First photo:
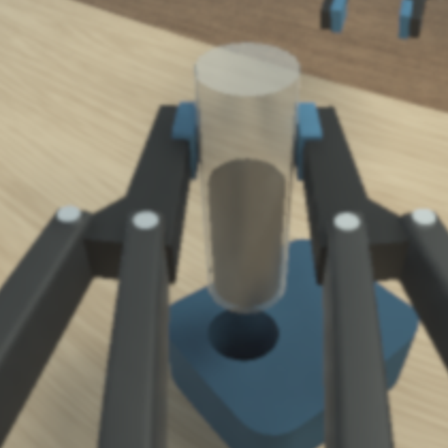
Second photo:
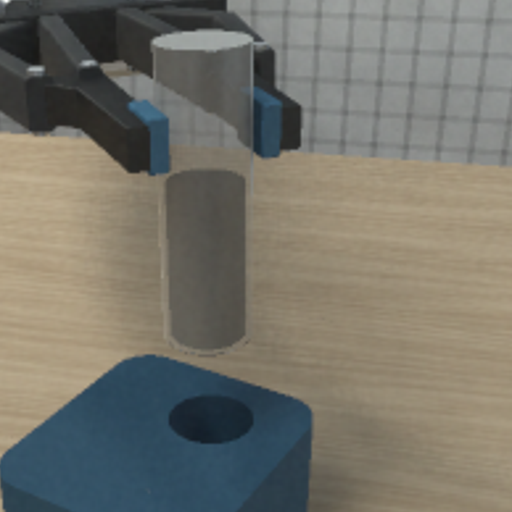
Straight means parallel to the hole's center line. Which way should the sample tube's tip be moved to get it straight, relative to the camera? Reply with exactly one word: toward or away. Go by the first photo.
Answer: toward
